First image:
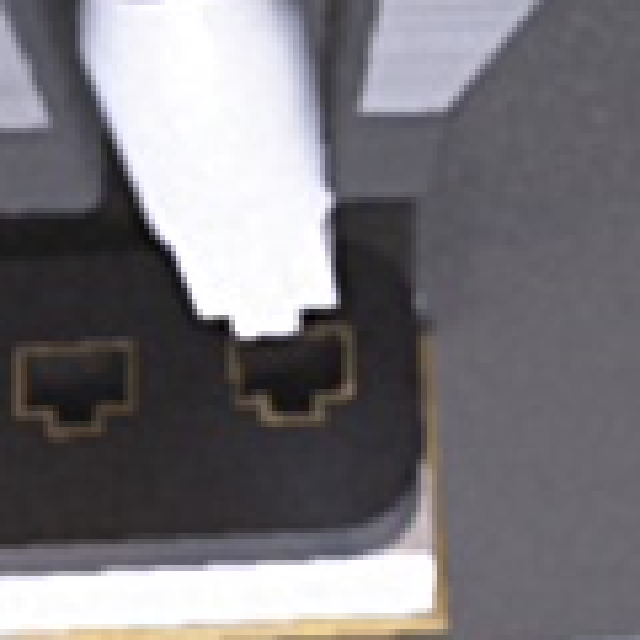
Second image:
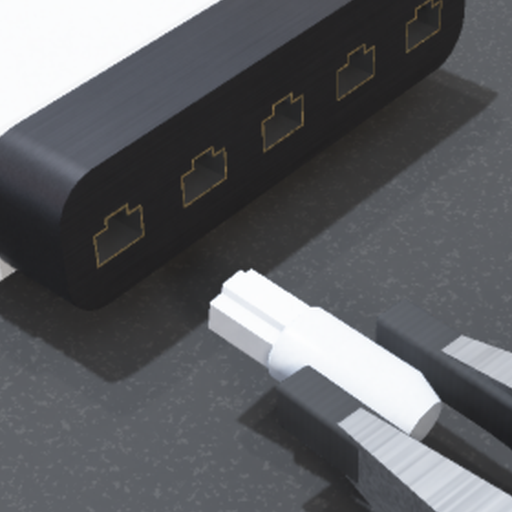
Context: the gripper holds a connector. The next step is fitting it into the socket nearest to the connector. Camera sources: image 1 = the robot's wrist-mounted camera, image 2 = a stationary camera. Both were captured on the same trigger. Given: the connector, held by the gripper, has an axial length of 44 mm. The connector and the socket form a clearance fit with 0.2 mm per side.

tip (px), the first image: [267, 276]
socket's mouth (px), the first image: [291, 365]
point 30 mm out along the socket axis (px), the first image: [264, 270]
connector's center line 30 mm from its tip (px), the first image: [207, 74]
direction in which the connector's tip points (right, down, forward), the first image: [0.16, 0.30, 0.94]
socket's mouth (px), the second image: [119, 235]
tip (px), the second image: [229, 298]
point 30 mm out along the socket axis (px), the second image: [234, 301]
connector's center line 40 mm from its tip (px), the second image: [405, 414]
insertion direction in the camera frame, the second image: [-0.73, -0.44, 0.52]
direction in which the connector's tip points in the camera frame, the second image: [-0.76, -0.52, 0.39]
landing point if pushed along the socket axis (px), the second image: [118, 235]
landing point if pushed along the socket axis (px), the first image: [292, 366]

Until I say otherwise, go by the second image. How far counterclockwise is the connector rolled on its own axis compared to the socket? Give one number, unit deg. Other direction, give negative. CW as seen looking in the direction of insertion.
0

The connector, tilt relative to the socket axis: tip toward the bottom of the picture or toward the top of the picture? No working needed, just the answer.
up

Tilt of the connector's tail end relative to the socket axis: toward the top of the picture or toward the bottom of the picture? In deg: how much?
down, 4°

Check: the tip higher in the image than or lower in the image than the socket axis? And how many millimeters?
0 mm

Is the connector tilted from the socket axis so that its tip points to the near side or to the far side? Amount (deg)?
near side, 8°

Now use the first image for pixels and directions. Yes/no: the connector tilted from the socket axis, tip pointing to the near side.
yes
